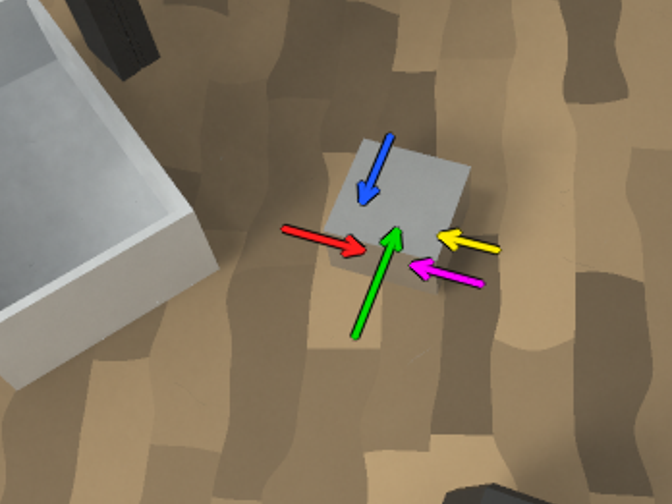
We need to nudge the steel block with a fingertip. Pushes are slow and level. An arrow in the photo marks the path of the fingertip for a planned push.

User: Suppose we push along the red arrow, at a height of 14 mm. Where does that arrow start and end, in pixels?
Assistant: From (284, 228) to (361, 250)

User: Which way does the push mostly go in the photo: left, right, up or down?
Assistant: right

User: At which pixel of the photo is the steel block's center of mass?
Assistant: (400, 216)

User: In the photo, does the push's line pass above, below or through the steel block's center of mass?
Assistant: Below it

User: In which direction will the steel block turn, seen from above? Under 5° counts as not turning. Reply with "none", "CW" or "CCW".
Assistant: CCW
